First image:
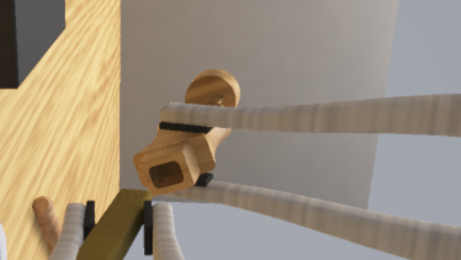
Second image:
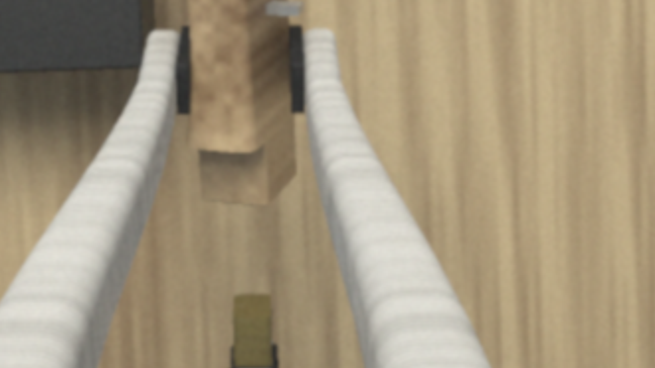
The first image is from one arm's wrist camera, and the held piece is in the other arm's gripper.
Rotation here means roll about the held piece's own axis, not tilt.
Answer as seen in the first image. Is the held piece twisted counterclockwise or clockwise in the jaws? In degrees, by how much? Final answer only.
counterclockwise, 21 degrees
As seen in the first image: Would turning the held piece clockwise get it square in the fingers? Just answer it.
yes
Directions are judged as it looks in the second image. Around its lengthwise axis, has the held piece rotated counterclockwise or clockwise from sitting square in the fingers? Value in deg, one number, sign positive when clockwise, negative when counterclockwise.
21
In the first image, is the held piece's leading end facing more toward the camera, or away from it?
toward
